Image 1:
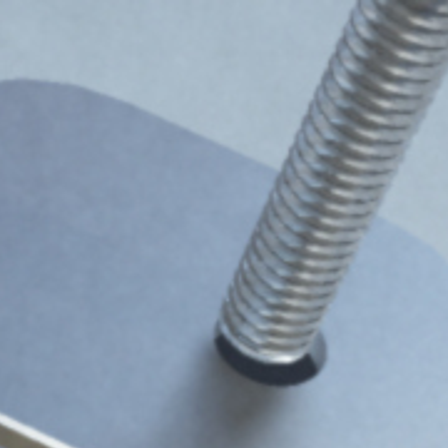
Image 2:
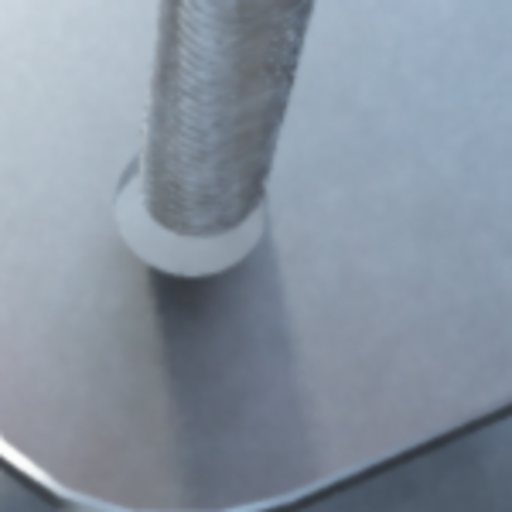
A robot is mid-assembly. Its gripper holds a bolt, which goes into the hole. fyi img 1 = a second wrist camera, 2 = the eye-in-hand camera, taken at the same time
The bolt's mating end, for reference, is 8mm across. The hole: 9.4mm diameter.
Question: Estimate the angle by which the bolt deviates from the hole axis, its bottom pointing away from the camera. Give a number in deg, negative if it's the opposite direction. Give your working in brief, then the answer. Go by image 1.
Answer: If it were straight, the bolt would be seen about 47° from end-on
It's seen about 52° from end-on
Its upper end leans 52 - 47 = 5° away from the camera, so its bottom points towards the camera
So: -5
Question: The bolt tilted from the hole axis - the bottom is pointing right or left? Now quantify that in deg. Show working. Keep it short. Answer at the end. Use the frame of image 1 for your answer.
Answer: Bottom at (263, 330)
30 mm back along its center line: (414, 10)
If it were straight, that would be at (367, 16)
The difference has a component of 42.6 px right
At about 14.76 px/mm, that's 42.6 / 14.76 = 2.9 mm
Its upper end leans asin(2.9 / 30) = 6° that way, so its bottom points left
So: 6 deg left
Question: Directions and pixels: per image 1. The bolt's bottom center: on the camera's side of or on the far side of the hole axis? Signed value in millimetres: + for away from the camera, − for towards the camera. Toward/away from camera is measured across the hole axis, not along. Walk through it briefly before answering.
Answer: Image 1: bottom at (263, 330), hole at (270, 342)
Image 2: bottom at (200, 177), hole at (191, 204)
Let g be the gap along the axis, d the offset away from image 1's camera, and s the offset to the right in image 1
s ≈ -0.9 mm
In image 1 it looks 0.7 mm out along the axis: 0.72 g + 0.69 d = 0.7
In image 2 it looks 1.6 mm out along the axis: 0.46 g - 0.61 d - 0.64 s = 1.6
Solving: g = 1.5 mm, d = -0.5 mm
So: -0.5
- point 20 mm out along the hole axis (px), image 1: (336, 148)
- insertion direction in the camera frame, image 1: [-0.17, 0.54, 0.82]
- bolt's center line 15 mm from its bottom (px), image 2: (220, 80)
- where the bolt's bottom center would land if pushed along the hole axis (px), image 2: (198, 189)
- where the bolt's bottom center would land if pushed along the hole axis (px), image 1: (258, 344)
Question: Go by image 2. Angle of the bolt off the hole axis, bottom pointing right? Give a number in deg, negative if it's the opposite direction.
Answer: 0
